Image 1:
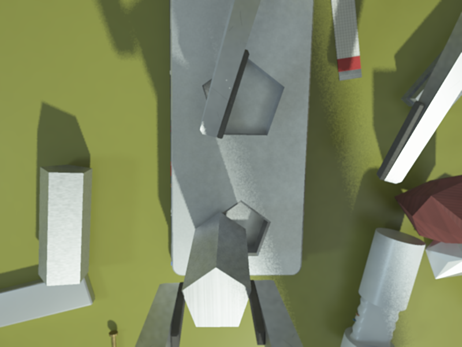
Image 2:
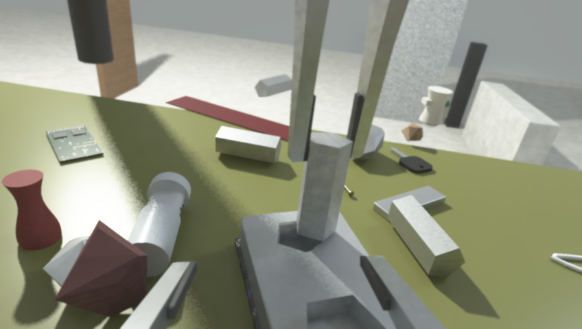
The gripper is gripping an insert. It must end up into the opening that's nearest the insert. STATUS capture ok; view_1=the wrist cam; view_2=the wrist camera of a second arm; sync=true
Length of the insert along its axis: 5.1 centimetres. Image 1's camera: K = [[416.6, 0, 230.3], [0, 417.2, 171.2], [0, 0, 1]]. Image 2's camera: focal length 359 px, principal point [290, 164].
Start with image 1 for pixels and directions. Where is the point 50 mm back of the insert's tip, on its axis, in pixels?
[216, 298]
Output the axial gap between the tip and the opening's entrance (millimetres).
1.2 mm
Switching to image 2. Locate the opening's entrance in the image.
[299, 234]
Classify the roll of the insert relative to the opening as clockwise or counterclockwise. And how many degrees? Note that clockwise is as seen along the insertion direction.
counterclockwise, 2°
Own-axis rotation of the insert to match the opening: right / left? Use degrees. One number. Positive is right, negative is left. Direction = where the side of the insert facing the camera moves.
-2
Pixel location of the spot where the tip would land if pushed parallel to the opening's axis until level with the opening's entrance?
[314, 230]
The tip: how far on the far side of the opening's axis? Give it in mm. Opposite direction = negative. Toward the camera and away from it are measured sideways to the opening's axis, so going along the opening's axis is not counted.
+5.6
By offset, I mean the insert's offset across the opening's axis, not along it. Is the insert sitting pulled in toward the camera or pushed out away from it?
Pushed out away from the camera, 5.6 mm.
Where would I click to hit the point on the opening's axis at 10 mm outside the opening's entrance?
[302, 219]
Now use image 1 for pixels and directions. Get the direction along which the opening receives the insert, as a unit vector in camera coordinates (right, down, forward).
[-0.04, -0.17, 0.98]
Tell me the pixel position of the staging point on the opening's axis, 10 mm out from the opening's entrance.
[241, 238]
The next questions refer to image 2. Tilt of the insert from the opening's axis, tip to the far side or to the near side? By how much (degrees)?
near side, 5°
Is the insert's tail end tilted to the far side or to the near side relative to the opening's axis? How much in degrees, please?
far side, 5°
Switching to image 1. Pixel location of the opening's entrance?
[240, 231]
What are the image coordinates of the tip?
[220, 236]
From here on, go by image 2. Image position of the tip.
[314, 228]
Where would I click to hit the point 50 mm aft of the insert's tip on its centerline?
[328, 141]
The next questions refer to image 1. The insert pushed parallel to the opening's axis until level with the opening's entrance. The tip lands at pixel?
[220, 236]
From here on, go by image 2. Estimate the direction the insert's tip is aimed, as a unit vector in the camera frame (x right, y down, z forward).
[-0.11, 0.91, 0.39]
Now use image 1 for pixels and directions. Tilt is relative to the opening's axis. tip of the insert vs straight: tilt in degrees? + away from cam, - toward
-4°
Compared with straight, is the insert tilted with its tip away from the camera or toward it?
It's tilted with its tip toward the camera.
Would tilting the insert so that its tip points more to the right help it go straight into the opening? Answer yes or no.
no
